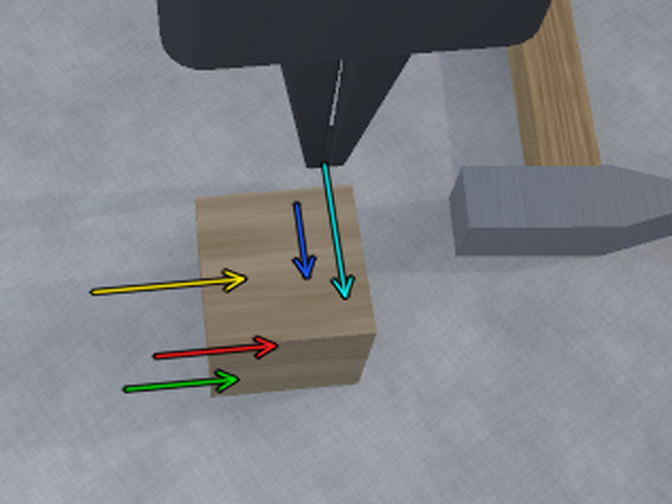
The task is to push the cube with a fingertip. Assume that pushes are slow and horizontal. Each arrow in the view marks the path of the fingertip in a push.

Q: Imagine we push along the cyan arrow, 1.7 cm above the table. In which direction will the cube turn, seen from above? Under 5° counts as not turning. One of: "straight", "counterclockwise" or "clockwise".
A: clockwise
